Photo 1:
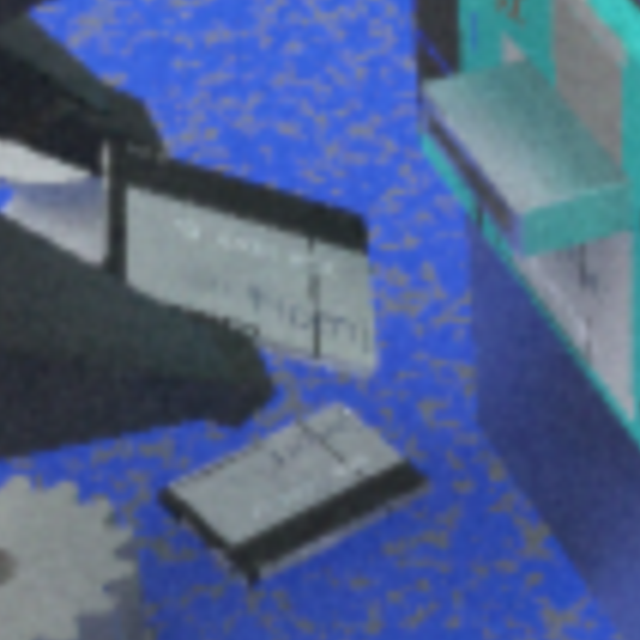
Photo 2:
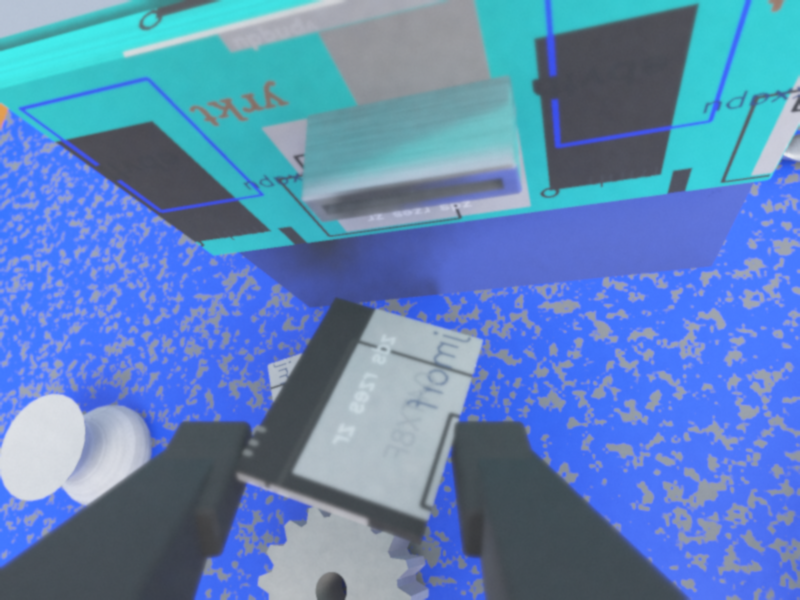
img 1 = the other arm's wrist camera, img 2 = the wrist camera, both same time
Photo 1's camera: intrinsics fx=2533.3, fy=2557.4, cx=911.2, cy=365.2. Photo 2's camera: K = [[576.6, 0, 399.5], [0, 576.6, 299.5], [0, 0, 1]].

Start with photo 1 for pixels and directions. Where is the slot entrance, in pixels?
(467, 170)
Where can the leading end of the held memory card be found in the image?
(368, 295)
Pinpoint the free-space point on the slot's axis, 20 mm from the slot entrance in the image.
(299, 213)
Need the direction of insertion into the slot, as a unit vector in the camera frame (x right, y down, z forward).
[0.86, -0.27, 0.43]
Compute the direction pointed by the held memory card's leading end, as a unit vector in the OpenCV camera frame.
[0.81, 0.24, 0.54]
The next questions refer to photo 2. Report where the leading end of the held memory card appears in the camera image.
(407, 321)
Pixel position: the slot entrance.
(410, 197)
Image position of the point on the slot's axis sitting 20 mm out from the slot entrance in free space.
(410, 341)
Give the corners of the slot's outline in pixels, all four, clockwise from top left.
(320, 205), (502, 177), (504, 188), (328, 215)
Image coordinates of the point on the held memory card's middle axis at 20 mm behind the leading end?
(361, 425)
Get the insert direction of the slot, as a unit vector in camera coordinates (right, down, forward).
[0.00, -0.93, 0.36]
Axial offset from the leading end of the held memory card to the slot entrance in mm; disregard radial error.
11.2 mm
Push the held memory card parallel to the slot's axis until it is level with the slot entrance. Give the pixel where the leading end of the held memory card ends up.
(407, 256)
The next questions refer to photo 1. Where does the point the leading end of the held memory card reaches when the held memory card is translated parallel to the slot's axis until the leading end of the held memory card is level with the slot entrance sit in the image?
(457, 270)
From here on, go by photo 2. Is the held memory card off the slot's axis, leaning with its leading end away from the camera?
yes
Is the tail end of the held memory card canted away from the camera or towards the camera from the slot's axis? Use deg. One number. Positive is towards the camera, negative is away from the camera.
+25
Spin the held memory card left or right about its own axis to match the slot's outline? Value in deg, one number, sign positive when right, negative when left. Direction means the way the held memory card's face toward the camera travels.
-17
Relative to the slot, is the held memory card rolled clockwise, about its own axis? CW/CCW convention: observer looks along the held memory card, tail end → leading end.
yes
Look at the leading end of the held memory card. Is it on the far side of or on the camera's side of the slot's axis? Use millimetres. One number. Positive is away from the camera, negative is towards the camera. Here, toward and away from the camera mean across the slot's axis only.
+18.5
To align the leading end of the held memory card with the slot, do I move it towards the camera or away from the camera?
towards
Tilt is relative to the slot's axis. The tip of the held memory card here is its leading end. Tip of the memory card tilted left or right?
Right
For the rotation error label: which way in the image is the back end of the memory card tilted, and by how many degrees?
Left, 18°
